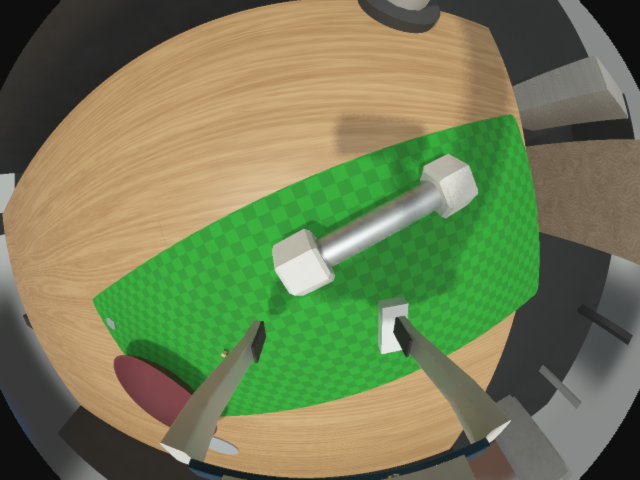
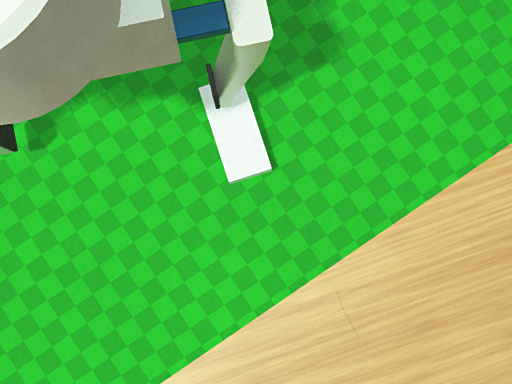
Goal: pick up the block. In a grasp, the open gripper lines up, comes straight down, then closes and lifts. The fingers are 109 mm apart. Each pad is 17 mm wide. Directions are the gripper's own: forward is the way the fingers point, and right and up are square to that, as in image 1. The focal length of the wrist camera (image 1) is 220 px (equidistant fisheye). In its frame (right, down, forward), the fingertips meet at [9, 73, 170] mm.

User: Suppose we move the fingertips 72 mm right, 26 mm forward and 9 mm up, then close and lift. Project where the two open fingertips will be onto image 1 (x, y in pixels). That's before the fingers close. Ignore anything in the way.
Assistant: [347, 303] and [449, 294]

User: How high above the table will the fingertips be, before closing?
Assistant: 3 mm

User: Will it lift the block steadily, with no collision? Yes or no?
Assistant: Yes

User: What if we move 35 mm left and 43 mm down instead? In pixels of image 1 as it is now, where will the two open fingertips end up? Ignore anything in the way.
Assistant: [236, 361] and [350, 364]

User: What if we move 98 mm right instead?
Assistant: [381, 326] and [479, 310]

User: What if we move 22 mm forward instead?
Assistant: [269, 315] and [386, 311]

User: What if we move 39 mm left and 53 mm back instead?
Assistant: [197, 365] and [359, 374]

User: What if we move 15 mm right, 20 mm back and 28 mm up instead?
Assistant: [274, 313] and [424, 305]
